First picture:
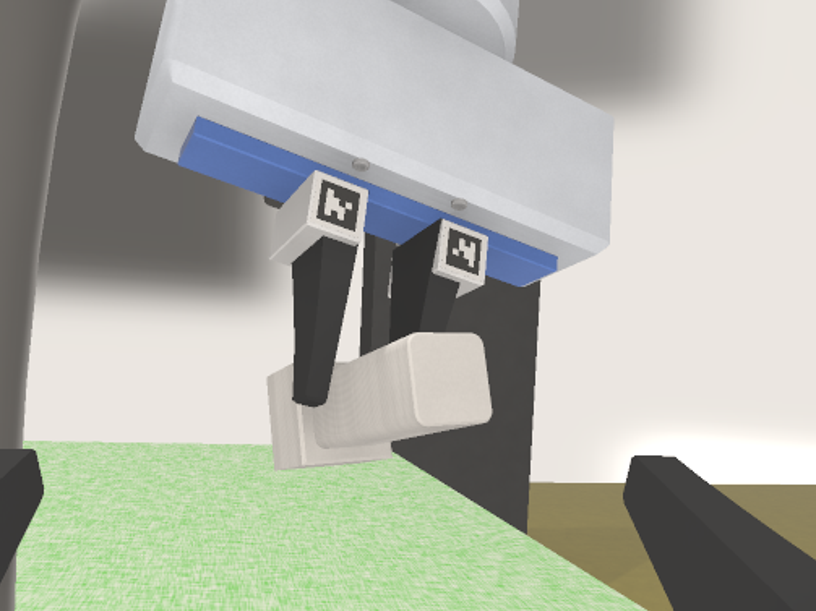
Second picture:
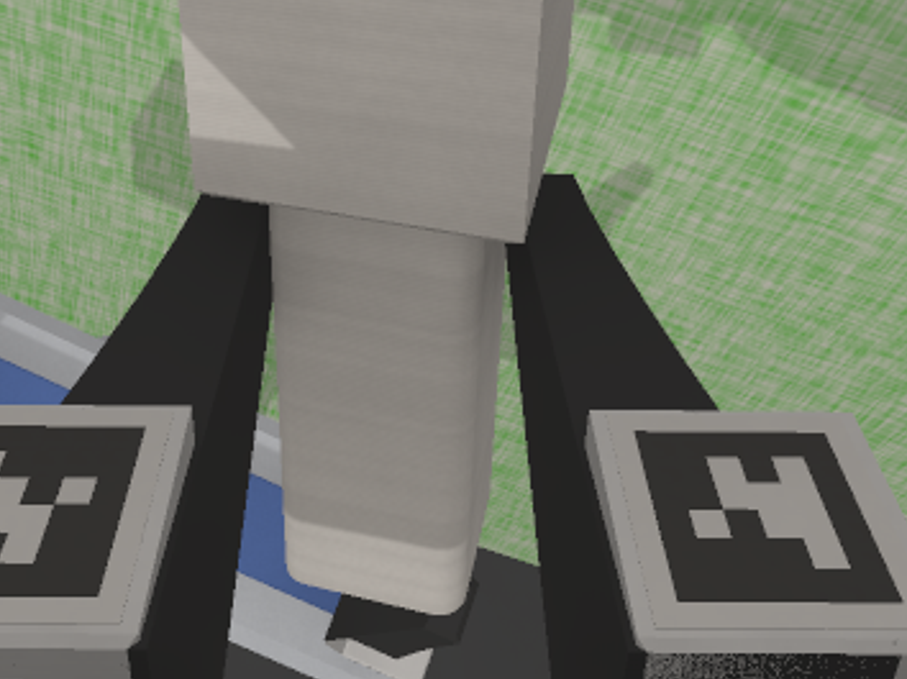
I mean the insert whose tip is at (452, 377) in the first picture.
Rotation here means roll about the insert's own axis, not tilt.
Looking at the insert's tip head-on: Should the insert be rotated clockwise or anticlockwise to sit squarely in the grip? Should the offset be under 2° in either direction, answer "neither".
clockwise

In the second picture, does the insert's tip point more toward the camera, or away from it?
away
